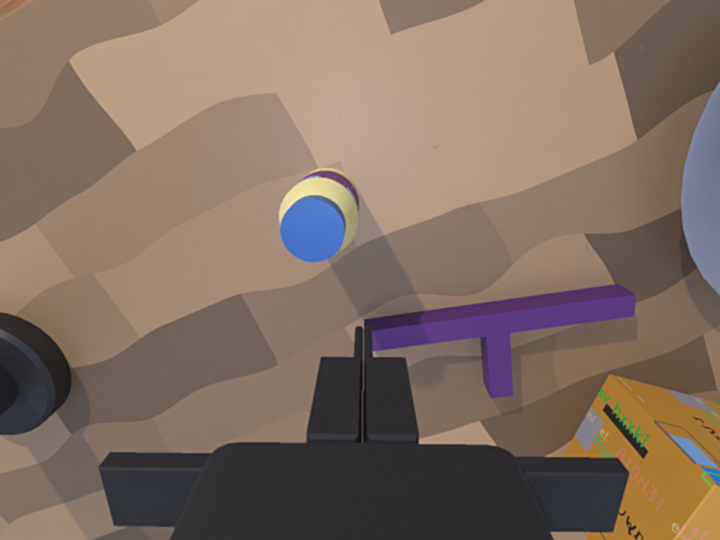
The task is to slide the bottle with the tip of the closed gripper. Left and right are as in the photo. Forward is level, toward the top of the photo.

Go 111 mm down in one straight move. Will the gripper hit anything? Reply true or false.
true
